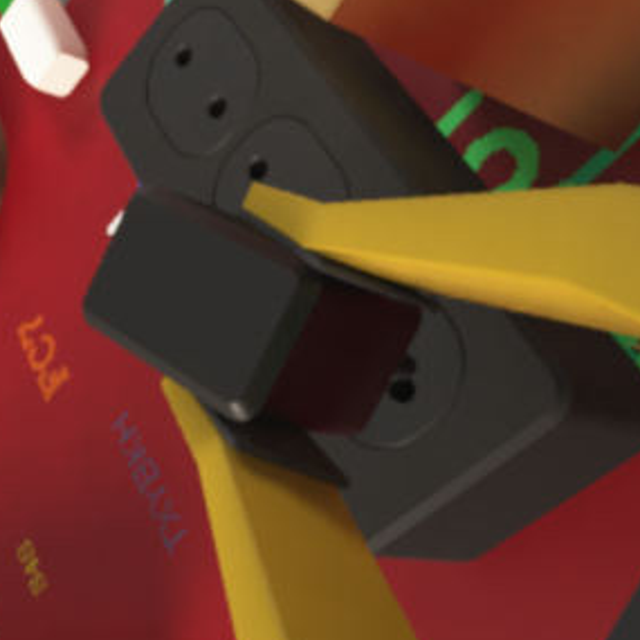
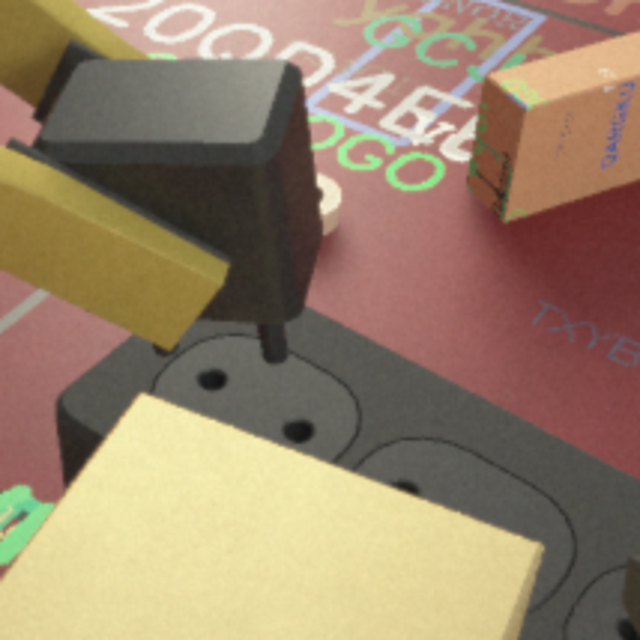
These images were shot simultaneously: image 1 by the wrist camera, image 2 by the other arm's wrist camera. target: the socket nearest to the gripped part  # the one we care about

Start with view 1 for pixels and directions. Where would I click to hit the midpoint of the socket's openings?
[374, 348]
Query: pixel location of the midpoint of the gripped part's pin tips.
[357, 341]
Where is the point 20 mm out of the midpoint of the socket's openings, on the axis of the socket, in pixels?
[304, 332]
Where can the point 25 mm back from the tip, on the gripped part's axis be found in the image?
[281, 320]
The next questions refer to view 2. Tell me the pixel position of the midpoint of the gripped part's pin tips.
[220, 353]
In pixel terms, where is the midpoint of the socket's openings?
[254, 404]
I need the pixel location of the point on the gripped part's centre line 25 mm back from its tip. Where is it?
[195, 243]
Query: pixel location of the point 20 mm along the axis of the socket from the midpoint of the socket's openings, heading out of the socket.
[256, 321]
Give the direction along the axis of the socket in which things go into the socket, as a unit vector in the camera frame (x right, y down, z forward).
[0.05, 0.75, 0.66]
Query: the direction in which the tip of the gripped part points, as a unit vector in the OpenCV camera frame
[0.21, 0.72, 0.66]
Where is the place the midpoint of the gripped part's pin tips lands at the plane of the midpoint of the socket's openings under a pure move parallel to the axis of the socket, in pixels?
[220, 407]
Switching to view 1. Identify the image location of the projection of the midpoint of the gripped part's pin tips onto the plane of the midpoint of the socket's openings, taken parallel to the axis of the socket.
[403, 351]
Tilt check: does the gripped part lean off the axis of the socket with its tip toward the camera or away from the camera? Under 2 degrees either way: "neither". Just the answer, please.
Away
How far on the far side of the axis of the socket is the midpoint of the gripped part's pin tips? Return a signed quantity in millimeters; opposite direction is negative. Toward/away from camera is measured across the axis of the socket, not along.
-5.9
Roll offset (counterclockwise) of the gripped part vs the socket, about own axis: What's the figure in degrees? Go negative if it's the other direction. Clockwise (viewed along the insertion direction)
26
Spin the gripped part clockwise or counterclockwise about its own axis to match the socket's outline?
Clockwise
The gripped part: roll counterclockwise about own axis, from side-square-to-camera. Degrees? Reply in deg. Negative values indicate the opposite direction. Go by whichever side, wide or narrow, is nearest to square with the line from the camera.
-12
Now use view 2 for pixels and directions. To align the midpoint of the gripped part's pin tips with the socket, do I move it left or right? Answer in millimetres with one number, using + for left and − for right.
-5.9
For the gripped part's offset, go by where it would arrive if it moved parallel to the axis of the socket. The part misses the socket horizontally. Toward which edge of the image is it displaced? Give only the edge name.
left
